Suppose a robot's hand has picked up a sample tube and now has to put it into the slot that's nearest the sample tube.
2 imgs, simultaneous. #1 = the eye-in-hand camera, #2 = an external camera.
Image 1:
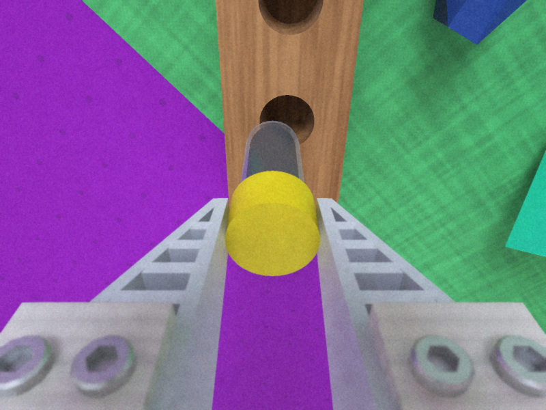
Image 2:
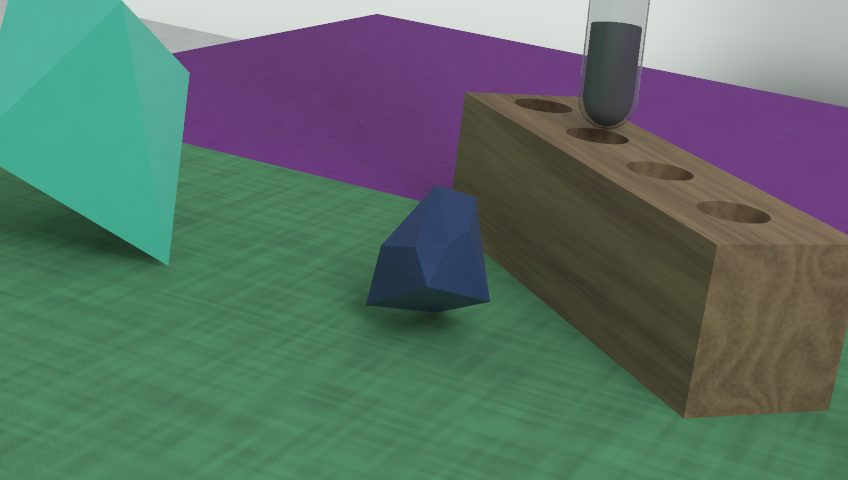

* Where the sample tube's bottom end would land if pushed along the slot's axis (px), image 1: (272, 135)
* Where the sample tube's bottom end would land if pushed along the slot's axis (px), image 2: (603, 132)
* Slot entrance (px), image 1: (286, 122)
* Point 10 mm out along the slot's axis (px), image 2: (603, 99)

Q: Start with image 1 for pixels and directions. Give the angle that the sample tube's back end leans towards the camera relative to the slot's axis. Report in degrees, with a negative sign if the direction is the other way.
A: -1
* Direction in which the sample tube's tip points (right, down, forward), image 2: [-0.08, 0.95, 0.29]
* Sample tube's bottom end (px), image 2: (604, 128)

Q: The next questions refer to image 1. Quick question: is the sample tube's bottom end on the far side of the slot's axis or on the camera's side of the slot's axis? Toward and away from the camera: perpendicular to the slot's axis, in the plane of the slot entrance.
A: Far side

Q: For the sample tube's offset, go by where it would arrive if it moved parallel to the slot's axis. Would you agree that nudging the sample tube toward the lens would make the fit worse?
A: No
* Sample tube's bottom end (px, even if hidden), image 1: (272, 137)

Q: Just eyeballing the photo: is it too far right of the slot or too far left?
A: It's too far left.

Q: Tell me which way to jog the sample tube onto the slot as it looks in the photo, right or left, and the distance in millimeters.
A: Right, 4.2 millimeters
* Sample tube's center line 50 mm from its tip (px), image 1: (272, 241)
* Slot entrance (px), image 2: (597, 135)

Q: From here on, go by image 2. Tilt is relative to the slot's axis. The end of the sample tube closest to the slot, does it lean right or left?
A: It leans right.

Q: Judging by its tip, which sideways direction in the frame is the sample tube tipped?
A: Right
